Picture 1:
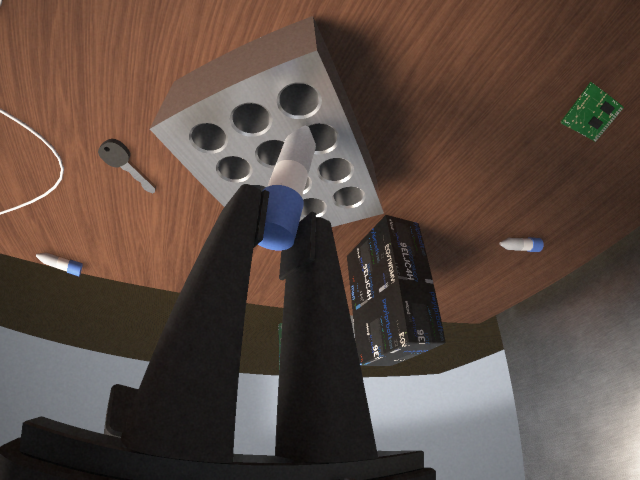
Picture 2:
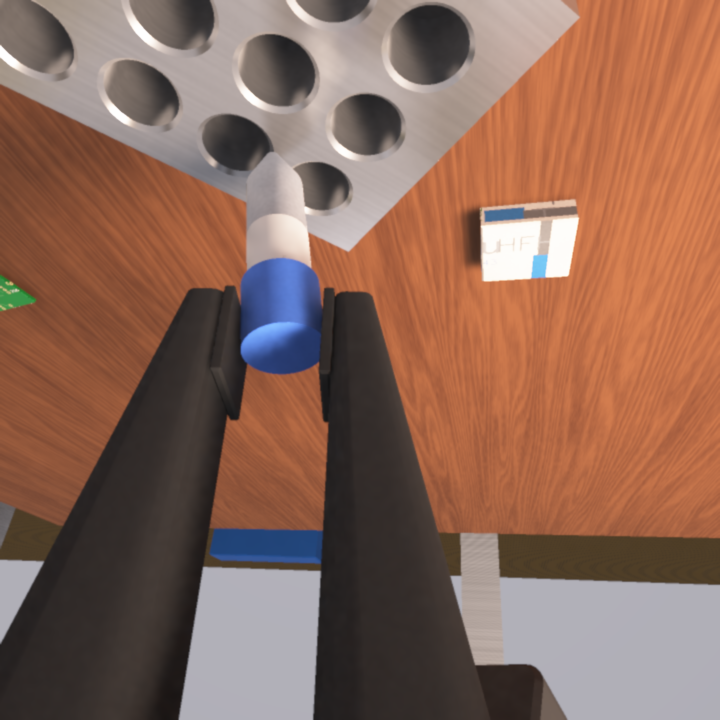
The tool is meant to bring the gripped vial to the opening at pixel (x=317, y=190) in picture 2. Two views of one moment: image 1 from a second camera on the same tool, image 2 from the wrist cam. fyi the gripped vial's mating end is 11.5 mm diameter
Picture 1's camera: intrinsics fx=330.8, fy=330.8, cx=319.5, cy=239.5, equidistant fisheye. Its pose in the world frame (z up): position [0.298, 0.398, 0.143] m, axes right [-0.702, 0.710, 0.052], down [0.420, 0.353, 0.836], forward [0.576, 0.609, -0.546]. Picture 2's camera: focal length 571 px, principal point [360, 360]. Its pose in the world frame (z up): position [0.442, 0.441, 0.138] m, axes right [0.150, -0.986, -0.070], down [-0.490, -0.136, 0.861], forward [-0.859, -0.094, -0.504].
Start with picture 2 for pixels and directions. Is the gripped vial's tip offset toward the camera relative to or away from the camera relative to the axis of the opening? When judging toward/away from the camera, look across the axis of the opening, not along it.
Toward
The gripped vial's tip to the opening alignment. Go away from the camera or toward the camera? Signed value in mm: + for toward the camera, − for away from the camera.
-7
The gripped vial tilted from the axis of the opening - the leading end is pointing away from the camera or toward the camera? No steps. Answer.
Away
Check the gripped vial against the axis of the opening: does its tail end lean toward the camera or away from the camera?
Toward
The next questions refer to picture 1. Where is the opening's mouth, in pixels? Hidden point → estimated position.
[299, 101]
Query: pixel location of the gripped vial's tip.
[305, 128]
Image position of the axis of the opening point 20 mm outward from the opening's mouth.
[299, 134]
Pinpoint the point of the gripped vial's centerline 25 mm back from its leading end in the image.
[291, 171]
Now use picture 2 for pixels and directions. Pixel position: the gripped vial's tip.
[272, 157]
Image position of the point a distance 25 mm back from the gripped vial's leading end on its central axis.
[277, 235]
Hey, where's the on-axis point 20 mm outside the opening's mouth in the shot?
[307, 257]
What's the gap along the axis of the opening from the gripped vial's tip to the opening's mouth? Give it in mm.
0 mm
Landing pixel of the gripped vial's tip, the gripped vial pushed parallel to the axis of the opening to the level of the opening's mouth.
[273, 156]
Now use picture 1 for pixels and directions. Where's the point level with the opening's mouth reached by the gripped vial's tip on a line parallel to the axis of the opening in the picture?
[305, 127]
